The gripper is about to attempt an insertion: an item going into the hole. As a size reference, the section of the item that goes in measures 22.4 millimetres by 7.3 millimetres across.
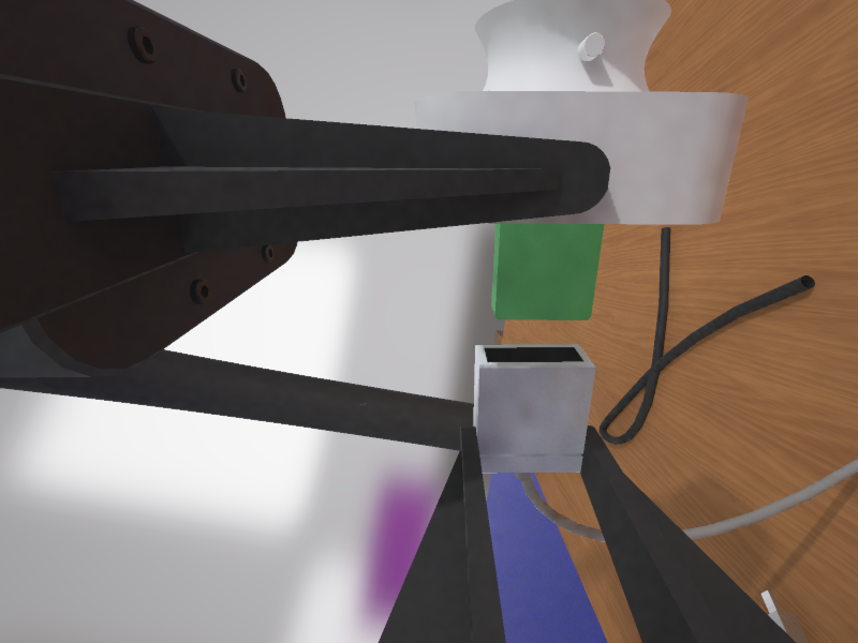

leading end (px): [539, 315]
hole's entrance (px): [532, 354]
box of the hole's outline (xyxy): [483, 347, 584, 362]
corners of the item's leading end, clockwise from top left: [493, 310], [578, 310], [587, 320], [496, 319]
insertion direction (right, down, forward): [0.01, 0.93, 0.37]
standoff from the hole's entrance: 10 mm
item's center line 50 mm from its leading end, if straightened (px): [559, 79]
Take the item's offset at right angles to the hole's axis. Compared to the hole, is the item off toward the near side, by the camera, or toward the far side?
Toward the far side, 2 mm.
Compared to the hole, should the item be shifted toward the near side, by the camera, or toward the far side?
Toward the near side, 2 mm.
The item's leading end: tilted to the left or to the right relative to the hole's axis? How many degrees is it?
left, 1 degree
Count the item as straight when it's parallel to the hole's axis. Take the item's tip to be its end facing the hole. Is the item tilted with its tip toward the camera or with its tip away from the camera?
It's tilted 2° with its tip toward the camera.
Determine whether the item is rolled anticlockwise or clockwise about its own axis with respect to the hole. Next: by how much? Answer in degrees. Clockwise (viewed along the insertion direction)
0 degrees
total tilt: 2 degrees
